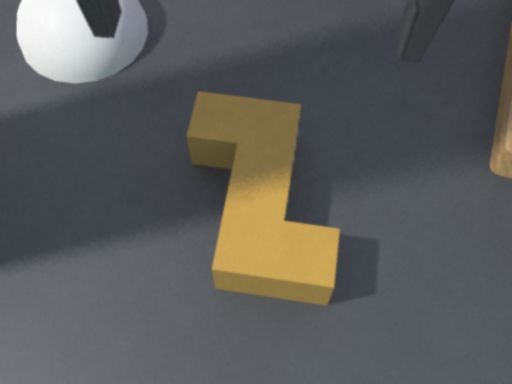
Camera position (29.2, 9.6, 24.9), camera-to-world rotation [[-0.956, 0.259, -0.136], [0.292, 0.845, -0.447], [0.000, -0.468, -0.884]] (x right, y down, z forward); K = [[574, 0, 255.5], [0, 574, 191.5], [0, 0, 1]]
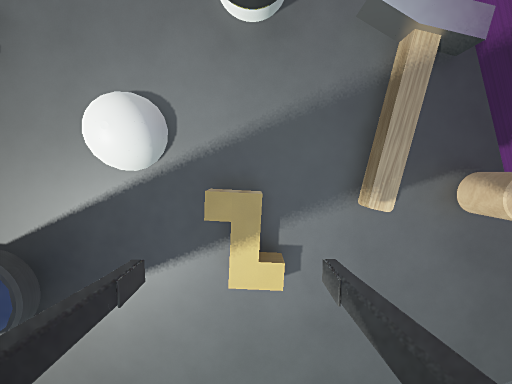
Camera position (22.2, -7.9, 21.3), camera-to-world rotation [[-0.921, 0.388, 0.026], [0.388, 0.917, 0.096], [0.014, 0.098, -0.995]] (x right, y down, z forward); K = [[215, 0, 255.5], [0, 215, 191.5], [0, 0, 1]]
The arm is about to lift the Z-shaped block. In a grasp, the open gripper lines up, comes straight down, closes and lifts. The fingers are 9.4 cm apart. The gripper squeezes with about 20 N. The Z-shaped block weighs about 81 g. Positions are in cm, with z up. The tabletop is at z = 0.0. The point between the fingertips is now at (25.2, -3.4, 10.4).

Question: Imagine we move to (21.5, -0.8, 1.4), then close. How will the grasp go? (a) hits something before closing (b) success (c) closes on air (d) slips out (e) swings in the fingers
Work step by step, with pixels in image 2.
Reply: Open fingertips: (239, 237) and (338, 236)
Their height above the table: 1.4 cm
Way in: a finger hits the Z-shaped block at (238, 247).
Answer: a

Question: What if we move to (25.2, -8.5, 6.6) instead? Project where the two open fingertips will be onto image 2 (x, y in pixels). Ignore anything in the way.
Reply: (140, 179) and (278, 179)

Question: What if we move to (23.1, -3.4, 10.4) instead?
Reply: (180, 256) and (357, 255)

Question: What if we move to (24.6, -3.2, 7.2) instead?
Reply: (177, 248) and (316, 248)
